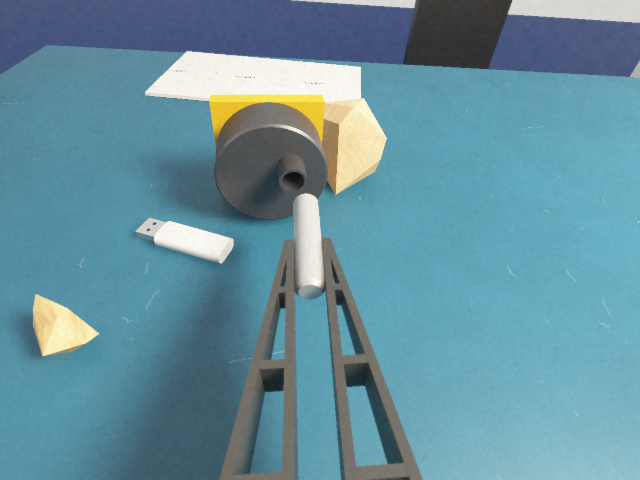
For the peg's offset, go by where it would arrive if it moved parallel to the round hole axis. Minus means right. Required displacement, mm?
4 mm
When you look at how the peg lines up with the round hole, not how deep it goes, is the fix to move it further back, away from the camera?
Yes
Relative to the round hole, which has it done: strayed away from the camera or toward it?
toward
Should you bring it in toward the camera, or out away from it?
Out away from it
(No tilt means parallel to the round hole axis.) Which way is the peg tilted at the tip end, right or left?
Right
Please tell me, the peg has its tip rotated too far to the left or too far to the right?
Too far to the right.
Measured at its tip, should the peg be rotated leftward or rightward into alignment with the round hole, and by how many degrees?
Leftward, 5°
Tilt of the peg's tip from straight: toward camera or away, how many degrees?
Away, 2°
